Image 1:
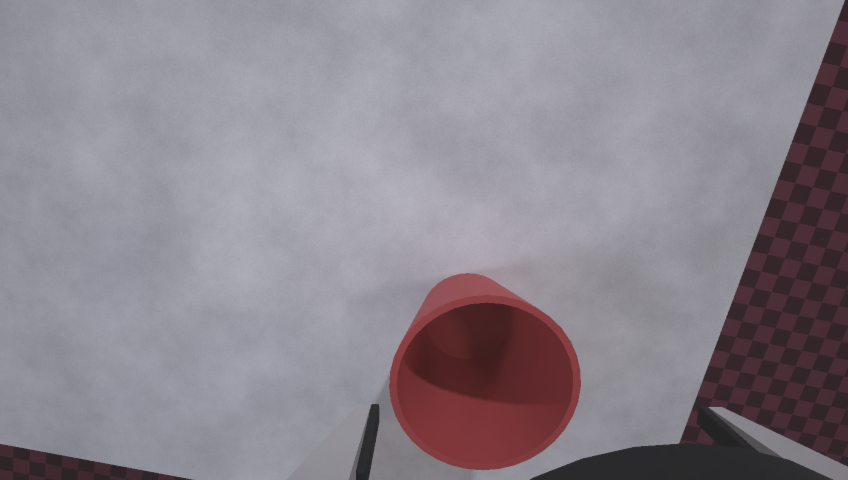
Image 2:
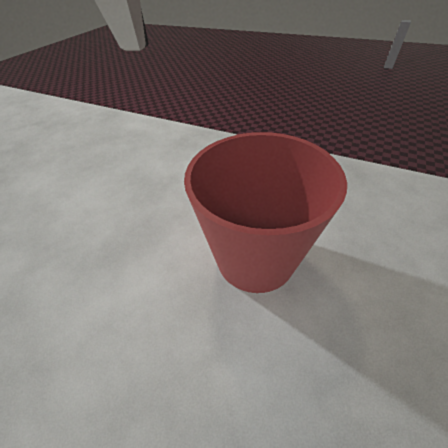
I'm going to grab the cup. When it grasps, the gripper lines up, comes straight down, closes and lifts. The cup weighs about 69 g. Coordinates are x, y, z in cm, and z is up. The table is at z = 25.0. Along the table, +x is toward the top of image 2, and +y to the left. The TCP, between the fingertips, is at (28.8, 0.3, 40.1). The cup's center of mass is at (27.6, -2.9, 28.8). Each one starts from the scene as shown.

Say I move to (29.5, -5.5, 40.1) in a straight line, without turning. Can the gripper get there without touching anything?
Yes.

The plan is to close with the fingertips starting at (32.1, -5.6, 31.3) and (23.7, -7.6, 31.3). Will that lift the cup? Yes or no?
No

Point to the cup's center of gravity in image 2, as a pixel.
(258, 226)
